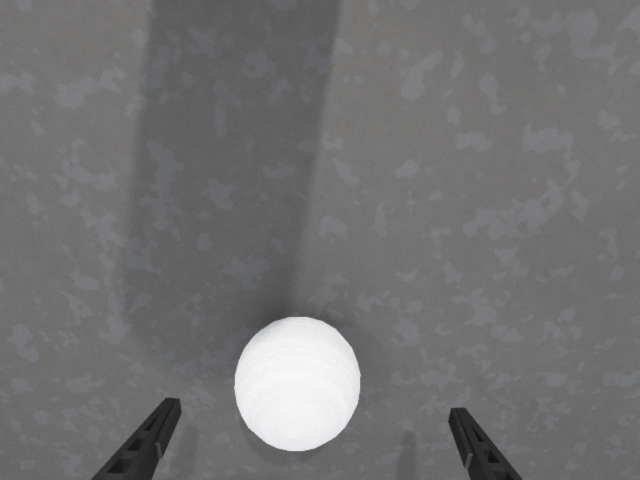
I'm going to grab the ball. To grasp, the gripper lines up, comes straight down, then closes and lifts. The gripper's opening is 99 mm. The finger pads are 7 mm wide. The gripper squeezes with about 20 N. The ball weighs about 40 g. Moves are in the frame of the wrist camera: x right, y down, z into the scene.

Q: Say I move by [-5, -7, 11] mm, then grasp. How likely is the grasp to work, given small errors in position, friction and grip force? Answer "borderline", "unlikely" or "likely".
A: likely

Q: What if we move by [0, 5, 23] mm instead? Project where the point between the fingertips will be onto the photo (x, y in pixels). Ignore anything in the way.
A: [315, 396]

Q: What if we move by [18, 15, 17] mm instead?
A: [357, 428]
